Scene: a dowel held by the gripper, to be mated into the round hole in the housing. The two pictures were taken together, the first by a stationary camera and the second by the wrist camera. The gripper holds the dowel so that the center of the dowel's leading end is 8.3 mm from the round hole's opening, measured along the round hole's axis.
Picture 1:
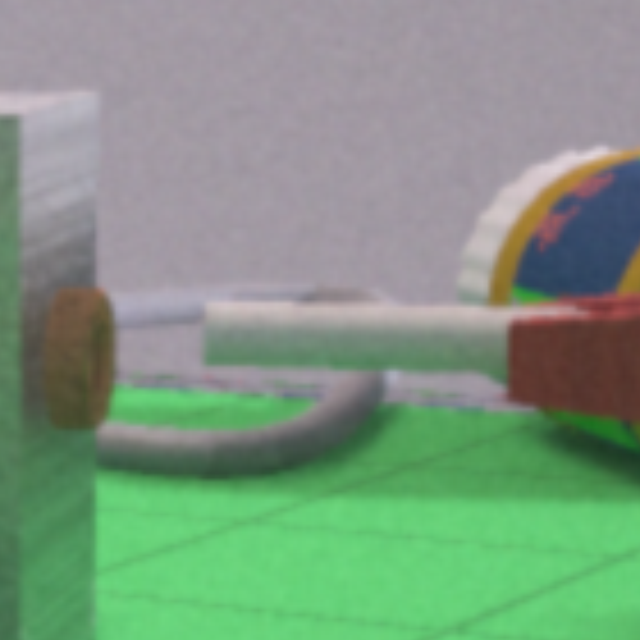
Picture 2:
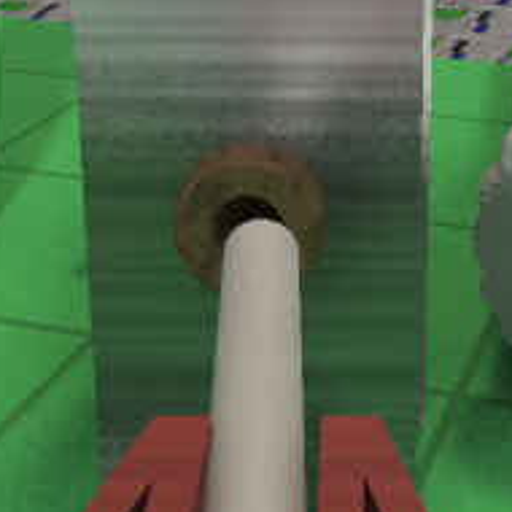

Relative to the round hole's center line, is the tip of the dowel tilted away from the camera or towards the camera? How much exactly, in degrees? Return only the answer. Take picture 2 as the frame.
towards, 1 degree

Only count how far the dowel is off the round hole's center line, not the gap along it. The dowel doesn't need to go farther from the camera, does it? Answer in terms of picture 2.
Yes, it does.

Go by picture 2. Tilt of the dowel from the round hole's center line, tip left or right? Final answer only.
left

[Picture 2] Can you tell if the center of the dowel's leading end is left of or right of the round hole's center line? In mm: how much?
right, 1 mm

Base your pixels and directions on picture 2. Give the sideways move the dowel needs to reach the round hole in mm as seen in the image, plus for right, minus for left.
-1 mm
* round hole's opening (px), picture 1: (102, 359)
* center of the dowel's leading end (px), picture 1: (206, 333)
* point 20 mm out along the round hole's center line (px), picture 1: (346, 363)
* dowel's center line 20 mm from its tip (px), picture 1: (458, 339)
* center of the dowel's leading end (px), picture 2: (261, 253)
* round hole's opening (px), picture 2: (247, 232)
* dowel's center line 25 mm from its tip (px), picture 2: (255, 458)
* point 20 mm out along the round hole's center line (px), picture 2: (219, 360)
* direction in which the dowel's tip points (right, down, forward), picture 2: [-0.05, -0.32, 0.95]
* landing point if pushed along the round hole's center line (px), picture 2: (269, 207)
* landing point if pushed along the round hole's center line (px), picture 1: (107, 331)

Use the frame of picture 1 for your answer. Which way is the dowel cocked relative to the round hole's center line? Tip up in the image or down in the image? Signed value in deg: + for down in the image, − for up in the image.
-1
